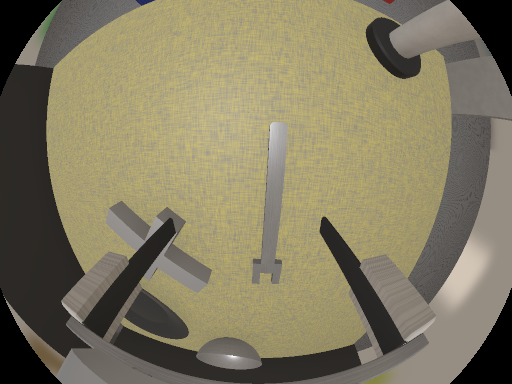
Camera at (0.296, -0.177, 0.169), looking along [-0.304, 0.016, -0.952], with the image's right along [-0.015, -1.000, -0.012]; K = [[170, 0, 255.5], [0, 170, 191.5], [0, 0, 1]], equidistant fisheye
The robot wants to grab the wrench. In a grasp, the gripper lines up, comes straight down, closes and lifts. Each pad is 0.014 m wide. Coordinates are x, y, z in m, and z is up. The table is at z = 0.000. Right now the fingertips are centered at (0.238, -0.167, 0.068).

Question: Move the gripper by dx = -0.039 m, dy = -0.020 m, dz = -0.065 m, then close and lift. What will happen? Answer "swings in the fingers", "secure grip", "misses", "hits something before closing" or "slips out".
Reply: secure grip

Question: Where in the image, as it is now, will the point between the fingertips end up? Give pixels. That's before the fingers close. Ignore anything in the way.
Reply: (268, 228)

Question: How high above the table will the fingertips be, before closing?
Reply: 0.003 m

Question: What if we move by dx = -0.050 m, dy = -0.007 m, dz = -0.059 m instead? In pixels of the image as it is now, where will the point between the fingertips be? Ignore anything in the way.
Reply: (257, 240)

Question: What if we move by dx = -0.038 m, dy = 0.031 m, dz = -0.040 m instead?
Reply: (218, 239)

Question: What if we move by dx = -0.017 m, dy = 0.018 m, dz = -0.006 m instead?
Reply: (223, 242)

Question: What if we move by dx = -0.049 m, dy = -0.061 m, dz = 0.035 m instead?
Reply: (331, 305)
